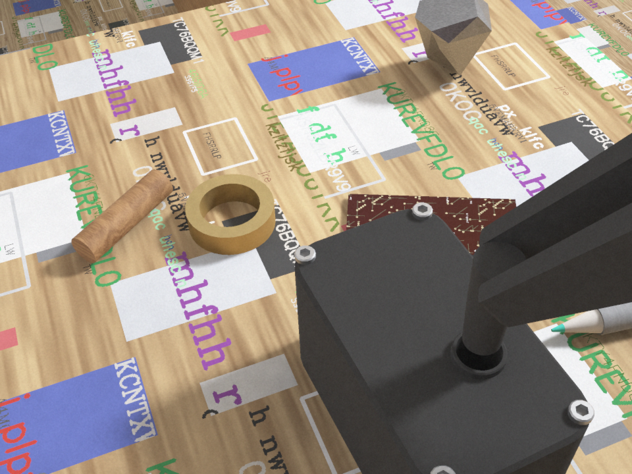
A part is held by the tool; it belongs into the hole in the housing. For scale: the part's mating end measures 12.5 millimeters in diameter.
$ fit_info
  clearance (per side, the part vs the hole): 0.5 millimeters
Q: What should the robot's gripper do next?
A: It's lined up and straight, so slide it straight in.

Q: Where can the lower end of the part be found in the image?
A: (481, 338)

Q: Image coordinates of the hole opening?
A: (479, 350)

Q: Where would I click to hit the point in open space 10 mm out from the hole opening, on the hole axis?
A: (484, 330)

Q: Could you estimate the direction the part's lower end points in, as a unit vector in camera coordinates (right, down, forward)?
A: [0.02, 0.67, 0.74]

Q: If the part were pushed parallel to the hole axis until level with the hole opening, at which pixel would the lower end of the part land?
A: (479, 350)
